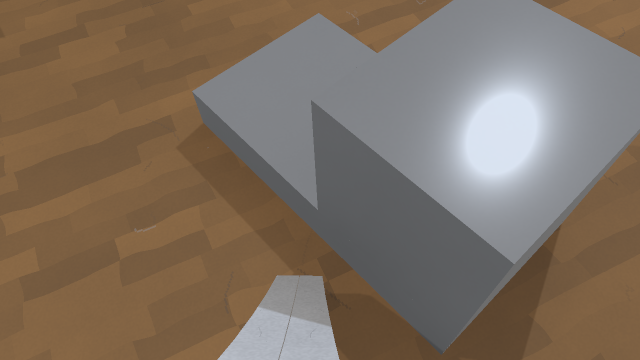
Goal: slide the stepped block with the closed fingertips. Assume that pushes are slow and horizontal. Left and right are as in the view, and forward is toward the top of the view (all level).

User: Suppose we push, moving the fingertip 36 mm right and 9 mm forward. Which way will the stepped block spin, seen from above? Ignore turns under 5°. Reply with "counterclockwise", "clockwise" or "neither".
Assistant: counterclockwise

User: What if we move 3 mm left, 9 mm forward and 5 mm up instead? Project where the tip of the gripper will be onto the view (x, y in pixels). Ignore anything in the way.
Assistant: [287, 250]

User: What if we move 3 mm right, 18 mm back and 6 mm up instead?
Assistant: [309, 348]
